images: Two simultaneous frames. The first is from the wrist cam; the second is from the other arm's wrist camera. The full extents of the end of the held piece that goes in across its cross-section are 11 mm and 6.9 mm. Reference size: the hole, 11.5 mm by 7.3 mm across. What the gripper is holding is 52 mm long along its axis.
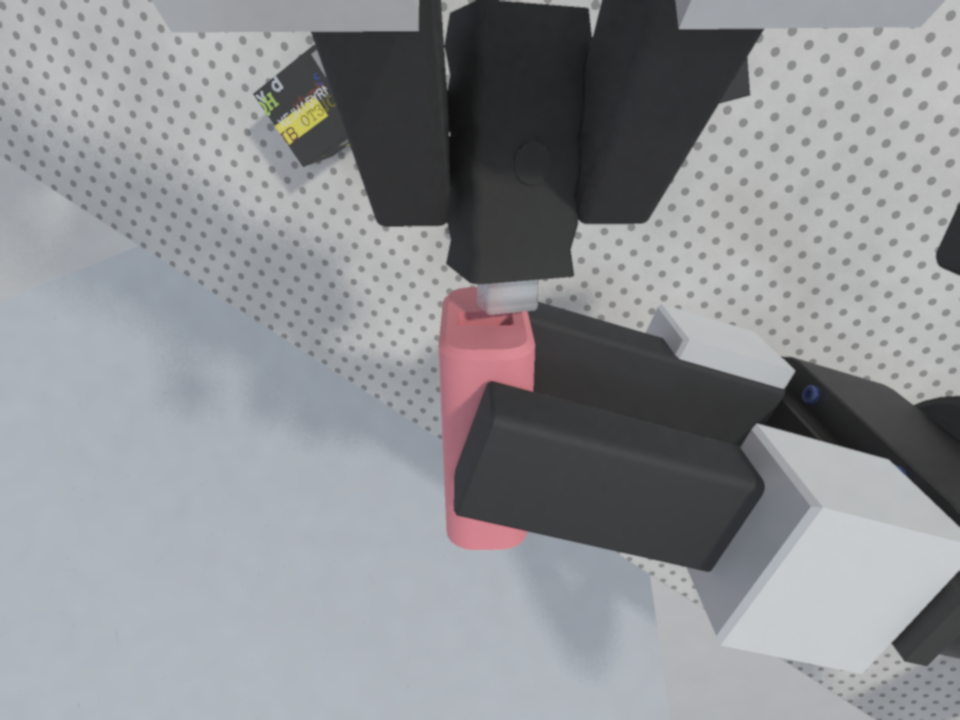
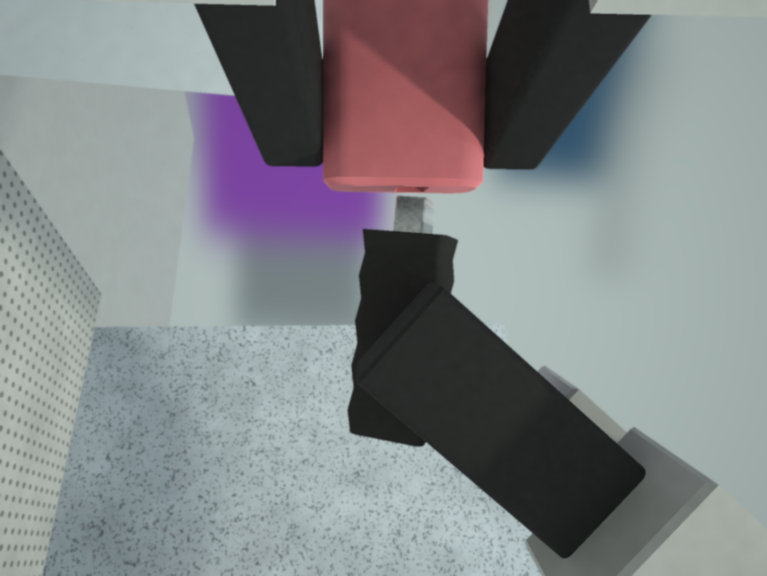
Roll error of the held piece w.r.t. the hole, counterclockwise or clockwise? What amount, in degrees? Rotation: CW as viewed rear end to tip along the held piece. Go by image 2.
19° counterclockwise
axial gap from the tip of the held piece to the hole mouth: 2.7 mm
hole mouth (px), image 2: [411, 189]
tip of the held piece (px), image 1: [506, 307]
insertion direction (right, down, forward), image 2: [0.01, -1.00, -0.10]
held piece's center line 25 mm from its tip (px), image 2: [406, 309]
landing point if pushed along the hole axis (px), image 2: [416, 187]
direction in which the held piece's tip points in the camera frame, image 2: [0.09, -0.99, -0.07]

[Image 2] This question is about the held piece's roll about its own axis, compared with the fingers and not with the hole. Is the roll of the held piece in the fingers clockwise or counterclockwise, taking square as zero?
counterclockwise
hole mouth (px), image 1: [485, 318]
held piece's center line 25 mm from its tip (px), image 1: [511, 179]
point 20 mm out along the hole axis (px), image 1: [484, 221]
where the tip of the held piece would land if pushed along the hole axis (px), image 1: [506, 319]
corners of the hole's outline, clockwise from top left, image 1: [457, 312], [511, 311], [514, 325], [457, 326]

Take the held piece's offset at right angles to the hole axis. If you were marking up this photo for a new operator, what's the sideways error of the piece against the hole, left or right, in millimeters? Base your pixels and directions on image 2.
Right, 1.3 mm

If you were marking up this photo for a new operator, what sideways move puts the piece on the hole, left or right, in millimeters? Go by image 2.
Left, 1.3 mm

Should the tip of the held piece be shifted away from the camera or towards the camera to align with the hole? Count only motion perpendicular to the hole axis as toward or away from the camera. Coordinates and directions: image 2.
away

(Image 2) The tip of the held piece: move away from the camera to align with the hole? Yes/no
yes
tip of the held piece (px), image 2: [416, 199]

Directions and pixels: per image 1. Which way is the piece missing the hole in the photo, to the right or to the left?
It's missing it to the right.

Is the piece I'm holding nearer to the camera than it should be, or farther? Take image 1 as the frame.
It's nearer than it should be.

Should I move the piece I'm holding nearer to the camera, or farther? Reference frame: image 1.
I should move it farther.
